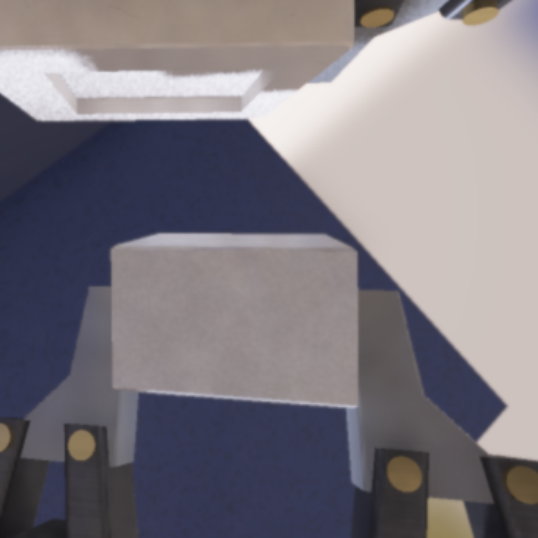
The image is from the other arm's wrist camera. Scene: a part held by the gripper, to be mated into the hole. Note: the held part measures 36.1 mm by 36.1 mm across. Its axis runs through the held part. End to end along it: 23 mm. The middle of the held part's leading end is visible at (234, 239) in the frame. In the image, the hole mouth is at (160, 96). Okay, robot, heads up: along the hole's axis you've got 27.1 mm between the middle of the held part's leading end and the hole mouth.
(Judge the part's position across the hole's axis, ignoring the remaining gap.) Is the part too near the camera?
Yes
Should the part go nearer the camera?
No
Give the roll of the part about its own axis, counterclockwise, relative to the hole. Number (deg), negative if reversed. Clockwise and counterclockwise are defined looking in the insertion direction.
12.3
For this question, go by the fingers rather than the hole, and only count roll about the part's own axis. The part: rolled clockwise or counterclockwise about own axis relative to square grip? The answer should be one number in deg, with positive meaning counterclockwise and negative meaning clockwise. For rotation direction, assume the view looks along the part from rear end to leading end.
0.0
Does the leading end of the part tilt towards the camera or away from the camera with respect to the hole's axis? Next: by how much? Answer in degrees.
0.0°
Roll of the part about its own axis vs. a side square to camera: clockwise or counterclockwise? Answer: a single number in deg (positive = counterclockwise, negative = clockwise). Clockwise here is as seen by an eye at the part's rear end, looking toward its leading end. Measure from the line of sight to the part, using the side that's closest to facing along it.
3.2
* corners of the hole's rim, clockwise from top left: (43, 72), (282, 69), (241, 112), (76, 114)
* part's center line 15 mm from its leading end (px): (235, 321)
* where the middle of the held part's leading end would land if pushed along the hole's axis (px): (233, 90)
